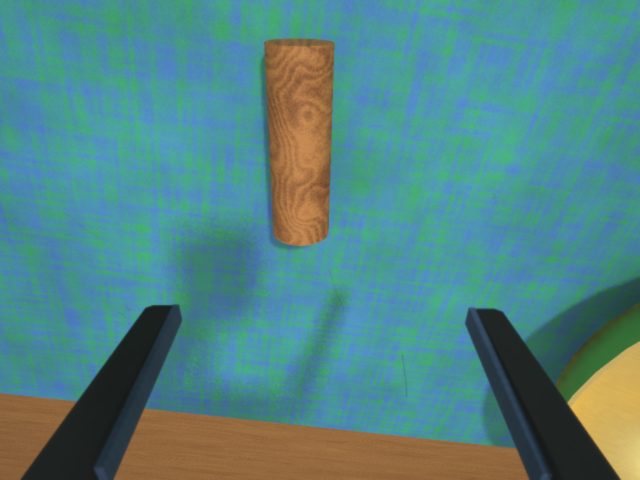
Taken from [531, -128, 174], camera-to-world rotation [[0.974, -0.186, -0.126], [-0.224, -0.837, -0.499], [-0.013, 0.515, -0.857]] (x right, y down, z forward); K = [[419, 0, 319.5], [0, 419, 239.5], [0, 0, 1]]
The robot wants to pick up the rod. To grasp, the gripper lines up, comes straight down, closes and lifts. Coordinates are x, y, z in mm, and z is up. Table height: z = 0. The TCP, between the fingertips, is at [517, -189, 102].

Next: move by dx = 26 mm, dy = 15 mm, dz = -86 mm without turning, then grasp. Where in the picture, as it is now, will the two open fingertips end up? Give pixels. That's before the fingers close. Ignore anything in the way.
[298, 119] and [469, 120]

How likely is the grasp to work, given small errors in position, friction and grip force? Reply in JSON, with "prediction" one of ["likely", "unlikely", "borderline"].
{"prediction": "unlikely"}
